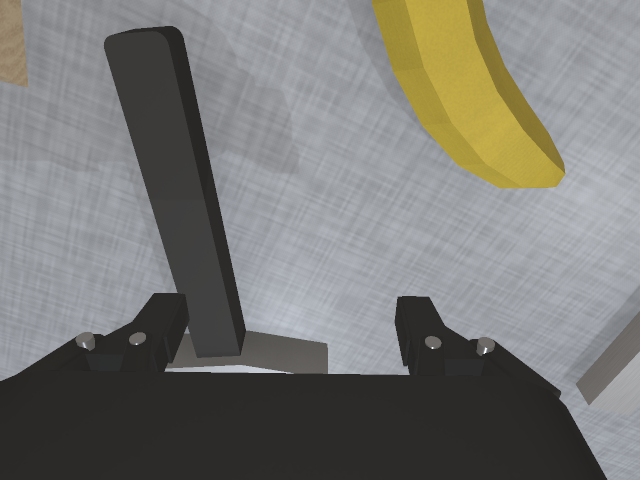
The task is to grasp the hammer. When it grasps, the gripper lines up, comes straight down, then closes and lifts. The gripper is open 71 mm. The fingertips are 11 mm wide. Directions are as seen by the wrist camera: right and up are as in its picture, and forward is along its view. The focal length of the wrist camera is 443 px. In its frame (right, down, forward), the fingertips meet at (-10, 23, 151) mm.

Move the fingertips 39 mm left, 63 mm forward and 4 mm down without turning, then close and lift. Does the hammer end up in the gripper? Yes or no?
Yes

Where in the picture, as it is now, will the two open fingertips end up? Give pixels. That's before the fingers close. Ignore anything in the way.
(144, 295) and (291, 297)

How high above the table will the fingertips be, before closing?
10 mm

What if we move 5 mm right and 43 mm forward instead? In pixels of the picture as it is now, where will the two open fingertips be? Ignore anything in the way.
(229, 291) and (391, 293)

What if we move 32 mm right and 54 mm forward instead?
(290, 289) and (444, 290)

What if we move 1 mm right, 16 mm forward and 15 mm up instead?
(203, 261) and (391, 263)

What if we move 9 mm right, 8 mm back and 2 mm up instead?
(207, 302) and (426, 305)
